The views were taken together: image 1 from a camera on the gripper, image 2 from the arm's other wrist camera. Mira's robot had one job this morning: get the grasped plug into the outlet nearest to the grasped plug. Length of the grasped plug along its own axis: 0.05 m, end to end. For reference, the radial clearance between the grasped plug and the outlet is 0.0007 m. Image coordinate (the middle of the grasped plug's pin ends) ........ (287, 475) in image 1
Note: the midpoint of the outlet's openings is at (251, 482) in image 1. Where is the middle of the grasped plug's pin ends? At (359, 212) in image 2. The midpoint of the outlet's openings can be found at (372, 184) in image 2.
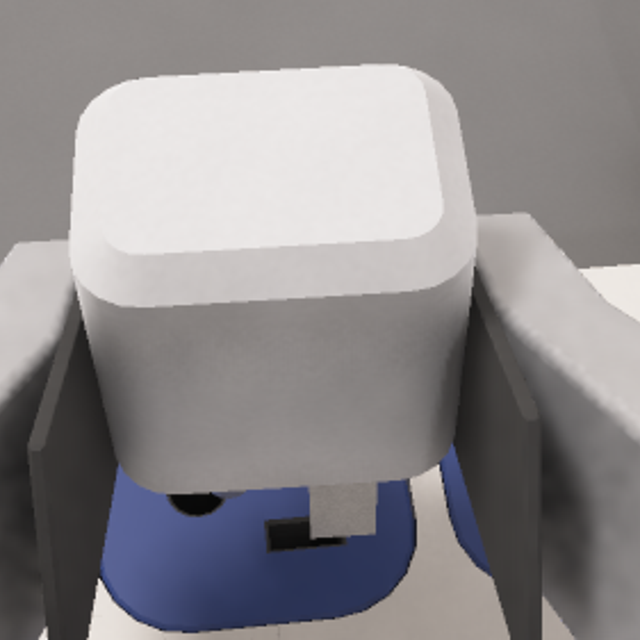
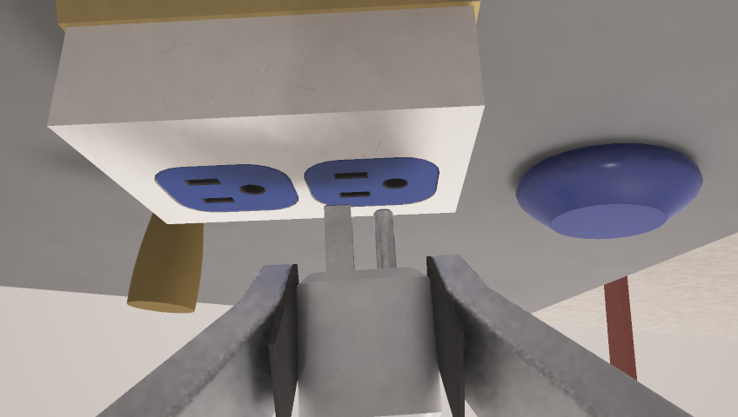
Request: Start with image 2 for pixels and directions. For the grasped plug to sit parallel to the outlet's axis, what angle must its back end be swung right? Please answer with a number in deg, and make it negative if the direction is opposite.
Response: -2

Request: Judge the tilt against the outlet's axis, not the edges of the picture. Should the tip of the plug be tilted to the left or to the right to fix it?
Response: The tip should be tilted to the right.

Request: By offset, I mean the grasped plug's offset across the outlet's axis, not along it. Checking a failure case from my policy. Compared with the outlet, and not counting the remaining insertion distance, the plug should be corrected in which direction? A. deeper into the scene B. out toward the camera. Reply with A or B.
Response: A

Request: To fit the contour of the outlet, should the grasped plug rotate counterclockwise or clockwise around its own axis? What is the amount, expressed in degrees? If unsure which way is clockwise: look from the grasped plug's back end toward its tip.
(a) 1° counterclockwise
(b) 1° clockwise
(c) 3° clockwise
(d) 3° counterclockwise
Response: d

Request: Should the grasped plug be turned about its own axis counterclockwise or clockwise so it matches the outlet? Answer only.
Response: counterclockwise

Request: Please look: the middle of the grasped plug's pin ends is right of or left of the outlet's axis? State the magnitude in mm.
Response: left, 4 mm

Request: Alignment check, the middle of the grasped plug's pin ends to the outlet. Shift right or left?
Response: right
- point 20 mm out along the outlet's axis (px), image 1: (249, 386)
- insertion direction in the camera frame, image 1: [-0.02, 0.66, 0.75]
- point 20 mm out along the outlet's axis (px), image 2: (374, 258)
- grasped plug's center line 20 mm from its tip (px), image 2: (363, 292)
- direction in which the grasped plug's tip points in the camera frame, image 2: [-0.06, -0.94, 0.33]
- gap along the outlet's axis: 9 mm
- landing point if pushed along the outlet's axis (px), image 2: (358, 178)
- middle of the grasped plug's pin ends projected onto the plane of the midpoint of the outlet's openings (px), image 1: (286, 516)

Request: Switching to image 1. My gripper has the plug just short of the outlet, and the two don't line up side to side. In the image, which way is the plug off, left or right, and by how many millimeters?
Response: Right, 4 mm

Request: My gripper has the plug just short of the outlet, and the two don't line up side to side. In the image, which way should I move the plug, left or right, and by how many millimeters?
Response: Left, 4 mm
